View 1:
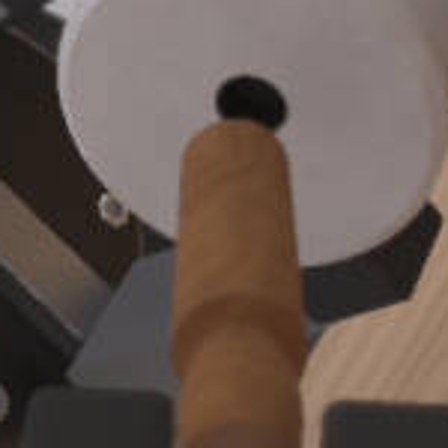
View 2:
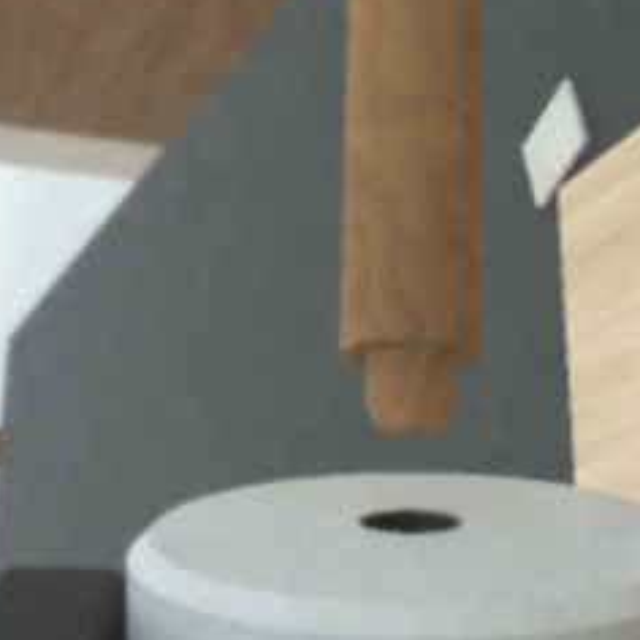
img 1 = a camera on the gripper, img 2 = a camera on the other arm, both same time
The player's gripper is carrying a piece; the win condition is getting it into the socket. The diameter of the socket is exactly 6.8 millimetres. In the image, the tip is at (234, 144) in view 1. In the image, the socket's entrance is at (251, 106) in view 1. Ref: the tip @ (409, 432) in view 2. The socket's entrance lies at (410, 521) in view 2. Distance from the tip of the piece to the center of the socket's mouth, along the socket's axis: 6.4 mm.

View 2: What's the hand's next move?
Tilt the piece's back end 19° closer to the camera, pivoting on its tip. Then slide it straight in.

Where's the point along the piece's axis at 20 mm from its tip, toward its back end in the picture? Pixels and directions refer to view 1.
(236, 243)

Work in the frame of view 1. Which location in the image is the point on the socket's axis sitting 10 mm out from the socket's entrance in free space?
(225, 166)

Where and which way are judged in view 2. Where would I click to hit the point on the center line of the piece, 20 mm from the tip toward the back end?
(412, 166)

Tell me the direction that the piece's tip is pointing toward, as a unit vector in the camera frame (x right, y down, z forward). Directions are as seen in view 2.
[-0.02, 0.96, -0.29]

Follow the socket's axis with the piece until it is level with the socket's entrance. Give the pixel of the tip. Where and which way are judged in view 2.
(409, 521)

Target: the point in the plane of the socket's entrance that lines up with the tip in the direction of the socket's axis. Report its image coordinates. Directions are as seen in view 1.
(250, 106)

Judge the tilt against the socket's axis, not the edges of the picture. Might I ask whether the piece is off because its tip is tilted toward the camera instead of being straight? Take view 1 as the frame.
No

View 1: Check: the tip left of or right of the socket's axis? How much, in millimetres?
0 mm

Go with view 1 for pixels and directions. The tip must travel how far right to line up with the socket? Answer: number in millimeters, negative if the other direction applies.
0
